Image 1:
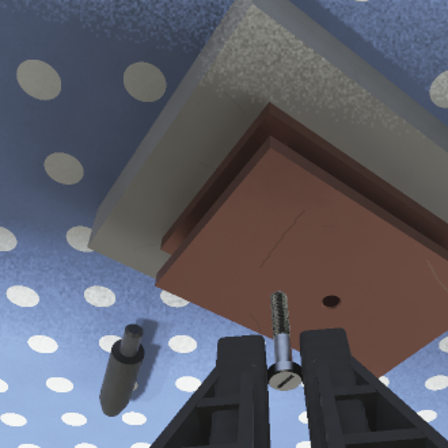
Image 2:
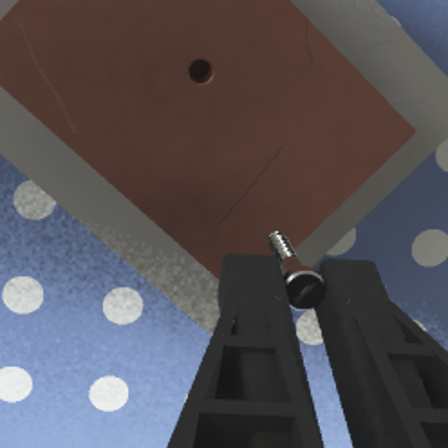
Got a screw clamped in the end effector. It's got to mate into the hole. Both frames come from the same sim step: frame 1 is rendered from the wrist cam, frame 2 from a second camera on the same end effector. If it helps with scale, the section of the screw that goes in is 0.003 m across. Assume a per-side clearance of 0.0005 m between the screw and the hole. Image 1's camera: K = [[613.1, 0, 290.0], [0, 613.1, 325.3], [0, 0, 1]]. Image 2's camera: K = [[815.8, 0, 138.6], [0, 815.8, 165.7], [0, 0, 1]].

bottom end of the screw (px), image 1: (278, 296)
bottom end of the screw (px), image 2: (277, 240)
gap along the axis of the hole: 18.4 mm
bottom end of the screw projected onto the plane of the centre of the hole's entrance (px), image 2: (252, 202)
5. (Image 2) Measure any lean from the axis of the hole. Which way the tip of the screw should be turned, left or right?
It should be turned to the left.
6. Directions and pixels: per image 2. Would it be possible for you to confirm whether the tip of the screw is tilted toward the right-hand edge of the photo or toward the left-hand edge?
It is tilted toward the right-hand edge.
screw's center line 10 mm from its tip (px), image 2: (290, 265)
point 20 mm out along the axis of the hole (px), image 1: (338, 373)
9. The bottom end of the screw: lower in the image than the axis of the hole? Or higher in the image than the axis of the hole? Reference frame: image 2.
lower
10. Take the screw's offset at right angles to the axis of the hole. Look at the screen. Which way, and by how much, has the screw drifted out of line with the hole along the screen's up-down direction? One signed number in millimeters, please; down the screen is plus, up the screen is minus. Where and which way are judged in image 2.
+22.8 mm
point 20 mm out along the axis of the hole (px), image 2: (220, 94)
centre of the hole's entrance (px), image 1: (331, 302)
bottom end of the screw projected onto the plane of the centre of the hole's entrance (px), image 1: (276, 229)
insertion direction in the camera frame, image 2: [-0.07, -0.27, 0.96]
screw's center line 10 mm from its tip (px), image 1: (282, 339)
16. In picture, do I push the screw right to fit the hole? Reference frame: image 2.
No
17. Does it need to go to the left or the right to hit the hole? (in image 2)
left
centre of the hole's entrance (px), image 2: (200, 71)
